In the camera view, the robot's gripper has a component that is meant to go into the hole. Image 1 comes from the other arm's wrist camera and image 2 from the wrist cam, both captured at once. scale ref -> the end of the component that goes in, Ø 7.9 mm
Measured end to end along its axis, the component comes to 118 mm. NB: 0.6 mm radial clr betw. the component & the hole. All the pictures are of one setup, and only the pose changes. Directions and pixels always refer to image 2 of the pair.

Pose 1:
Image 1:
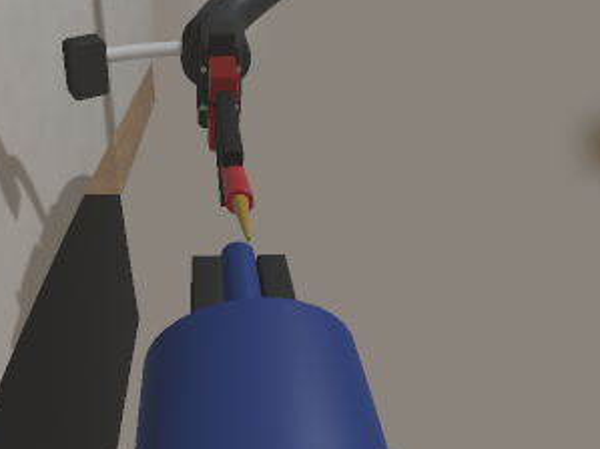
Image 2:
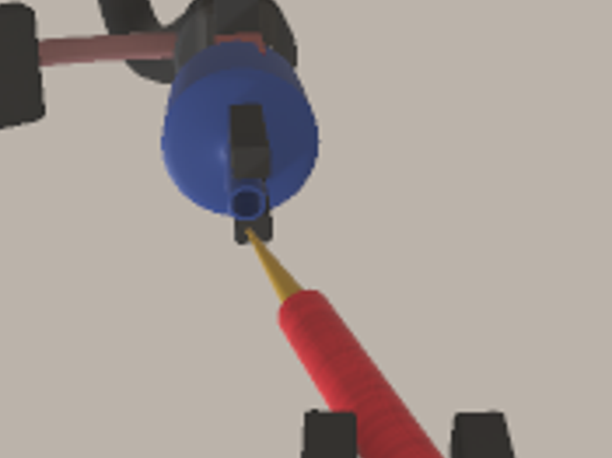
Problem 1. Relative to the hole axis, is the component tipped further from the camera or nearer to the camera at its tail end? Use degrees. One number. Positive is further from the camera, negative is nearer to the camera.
2
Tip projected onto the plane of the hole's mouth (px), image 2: (247,217)
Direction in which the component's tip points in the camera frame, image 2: [-0.35, -0.46, 0.81]

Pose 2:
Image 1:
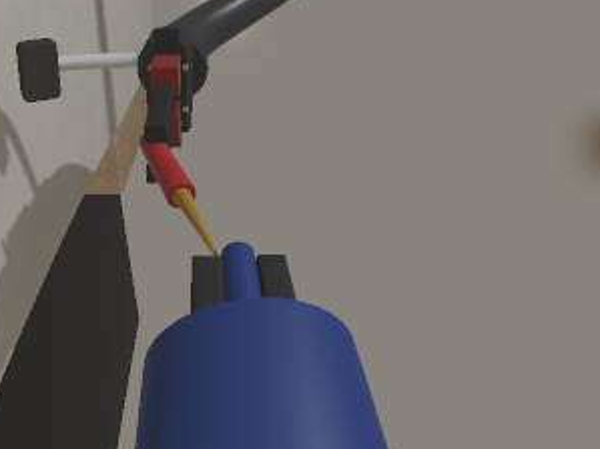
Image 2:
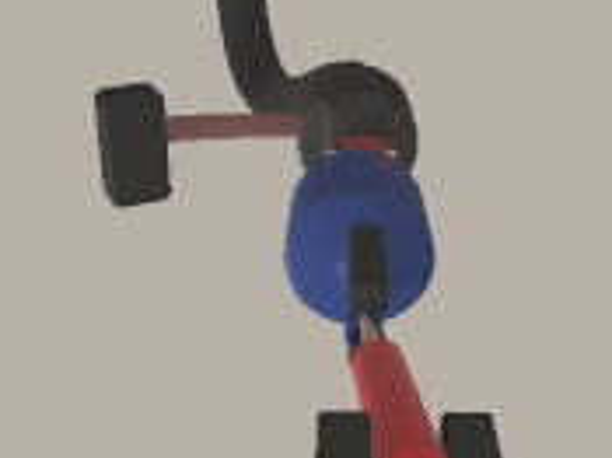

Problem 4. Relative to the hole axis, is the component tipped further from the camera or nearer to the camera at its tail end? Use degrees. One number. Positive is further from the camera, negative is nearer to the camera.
-16
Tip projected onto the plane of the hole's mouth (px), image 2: (362,315)
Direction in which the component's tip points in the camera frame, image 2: [-0.01, -0.19, 0.98]

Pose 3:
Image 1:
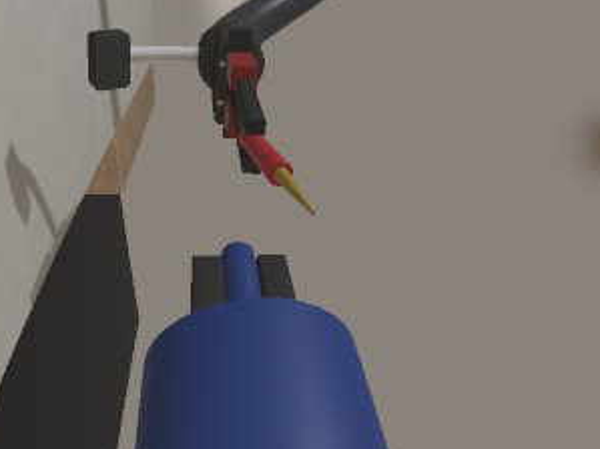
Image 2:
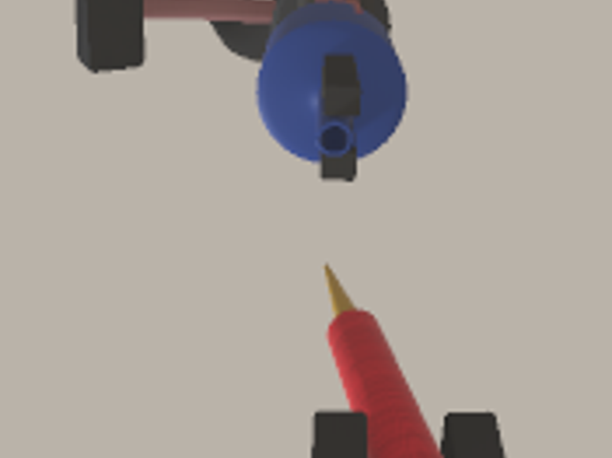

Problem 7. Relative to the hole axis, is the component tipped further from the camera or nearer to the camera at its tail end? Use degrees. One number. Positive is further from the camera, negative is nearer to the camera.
-7
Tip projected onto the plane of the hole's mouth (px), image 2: (325,232)
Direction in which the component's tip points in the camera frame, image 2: [-0.13, -0.35, 0.93]

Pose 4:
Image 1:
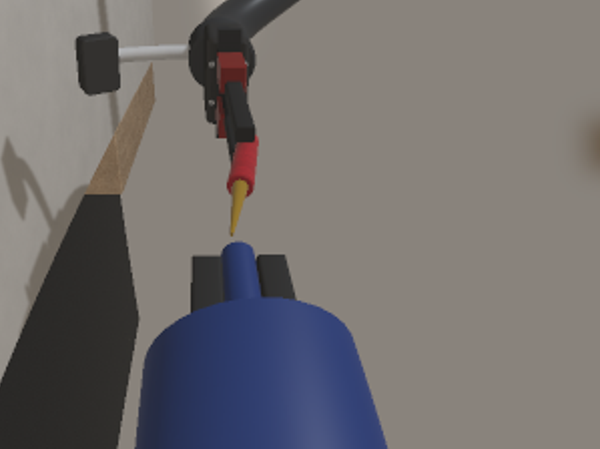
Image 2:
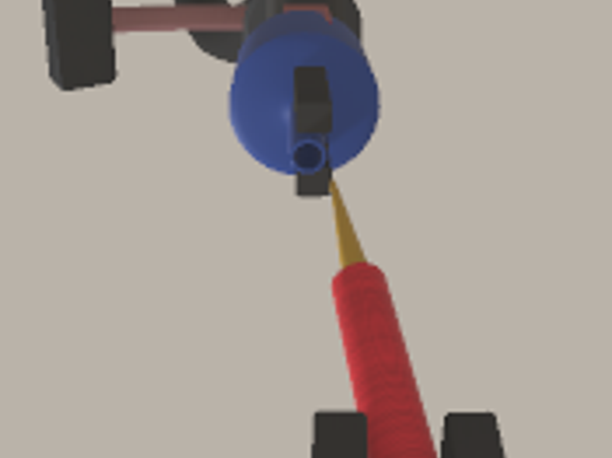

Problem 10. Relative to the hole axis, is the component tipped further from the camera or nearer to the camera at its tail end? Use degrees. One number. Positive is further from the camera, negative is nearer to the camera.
10
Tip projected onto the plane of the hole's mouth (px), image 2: (328,155)
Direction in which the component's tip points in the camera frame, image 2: [-0.11, -0.61, 0.78]
